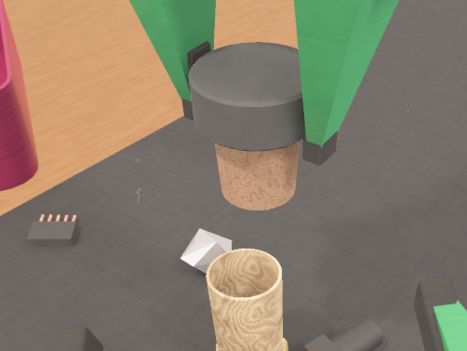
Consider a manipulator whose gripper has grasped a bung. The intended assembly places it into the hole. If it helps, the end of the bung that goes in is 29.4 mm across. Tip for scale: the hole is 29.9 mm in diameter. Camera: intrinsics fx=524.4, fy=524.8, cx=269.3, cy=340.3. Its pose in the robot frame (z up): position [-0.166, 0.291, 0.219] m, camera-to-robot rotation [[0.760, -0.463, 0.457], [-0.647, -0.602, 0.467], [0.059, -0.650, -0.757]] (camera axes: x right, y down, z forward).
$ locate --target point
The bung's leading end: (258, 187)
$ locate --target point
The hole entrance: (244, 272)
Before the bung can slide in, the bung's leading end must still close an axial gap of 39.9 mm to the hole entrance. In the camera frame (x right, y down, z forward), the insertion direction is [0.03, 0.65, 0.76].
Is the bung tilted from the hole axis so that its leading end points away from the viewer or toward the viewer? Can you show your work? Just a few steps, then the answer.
Leading end at (258, 187)
30 mm back along its center line: (256, 109)
If it were straight, that would be at (254, 107)
The difference has a component of 1.7 px toward the viewer
At about 1.46 px/mm, that's 1.7 / 1.46 = 1.2 mm
Its rear end leans asin(1.2 / 30) = 2° that way, so its leading end points away from the viewer
=> Away
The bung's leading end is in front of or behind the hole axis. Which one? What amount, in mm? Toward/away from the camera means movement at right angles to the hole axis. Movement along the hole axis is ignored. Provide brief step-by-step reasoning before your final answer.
Leading end at (258, 187), hole at (244, 272)
Gap along the axis ≈ 39.9 mm
Pushed straight in, it lands at (262, 268)
Its miss has a component of 3.2 px away from the viewer
Scale that way ≈ 1.58 px/mm
Offset = 3.2 / 1.58 = 2.0 mm
=> Behind, 2.0 mm
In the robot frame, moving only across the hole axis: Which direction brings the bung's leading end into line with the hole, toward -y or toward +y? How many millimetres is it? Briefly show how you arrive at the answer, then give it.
Move to the right ≈ -8.0 mm, along [0.80, -0.59, 0.09]
Move away from the viewer ≈ -2.0 mm, along [0.60, 0.80, 0.00]
y: -8.0 × -0.59 + -2.0 × 0.8 = 3.1 mm
=> +y, 3.1 mm
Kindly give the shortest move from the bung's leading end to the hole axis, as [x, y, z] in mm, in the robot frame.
[-7.6, 3.1, -0.7]
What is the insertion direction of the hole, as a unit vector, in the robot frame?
[0.07, -0.05, -1.00]
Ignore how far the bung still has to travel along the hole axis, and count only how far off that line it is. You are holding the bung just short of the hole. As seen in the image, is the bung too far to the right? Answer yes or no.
Yes
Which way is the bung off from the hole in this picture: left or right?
right
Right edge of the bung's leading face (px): (295, 185)
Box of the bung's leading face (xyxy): [221, 165, 295, 210]
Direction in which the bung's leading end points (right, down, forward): [0.01, 0.62, 0.79]
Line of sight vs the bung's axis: 54°
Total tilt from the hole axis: 2°
